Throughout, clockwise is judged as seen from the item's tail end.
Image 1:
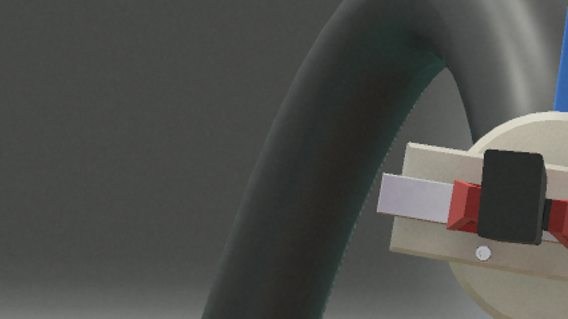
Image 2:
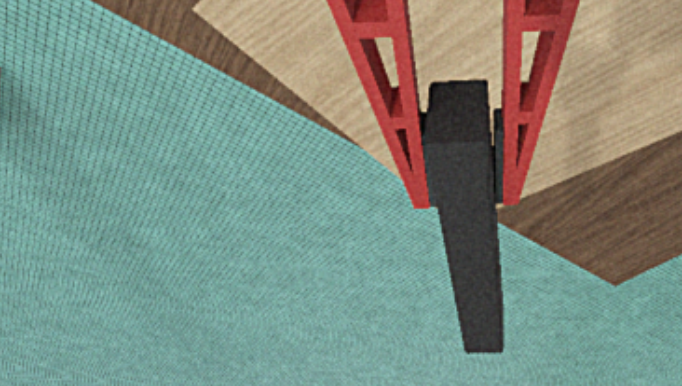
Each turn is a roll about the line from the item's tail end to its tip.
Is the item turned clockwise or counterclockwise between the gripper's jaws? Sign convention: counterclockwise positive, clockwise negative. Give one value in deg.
-4
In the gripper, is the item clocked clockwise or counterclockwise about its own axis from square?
clockwise
